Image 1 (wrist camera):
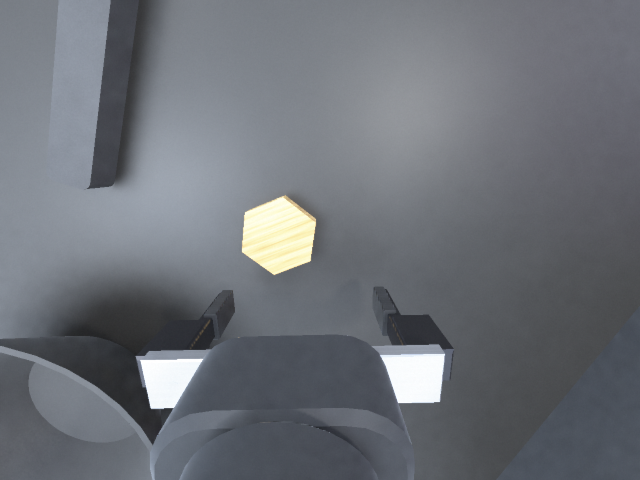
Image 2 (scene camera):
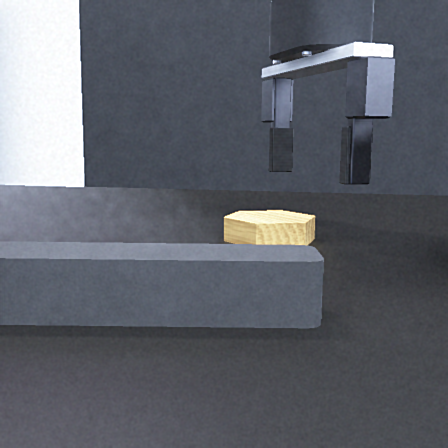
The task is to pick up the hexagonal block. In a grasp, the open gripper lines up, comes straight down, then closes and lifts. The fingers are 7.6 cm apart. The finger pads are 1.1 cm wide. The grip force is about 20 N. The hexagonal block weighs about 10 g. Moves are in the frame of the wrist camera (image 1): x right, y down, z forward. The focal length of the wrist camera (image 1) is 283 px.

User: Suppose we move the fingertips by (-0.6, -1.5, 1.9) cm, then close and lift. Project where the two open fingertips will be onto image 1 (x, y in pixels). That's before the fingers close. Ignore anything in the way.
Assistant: (233, 269) and (357, 267)

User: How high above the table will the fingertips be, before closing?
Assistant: 0.9 cm

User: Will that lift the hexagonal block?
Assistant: No

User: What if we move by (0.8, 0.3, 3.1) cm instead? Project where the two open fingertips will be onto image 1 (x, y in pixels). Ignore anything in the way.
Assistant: (259, 295) and (375, 293)

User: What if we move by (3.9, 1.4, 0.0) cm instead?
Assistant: (305, 326) and (444, 323)
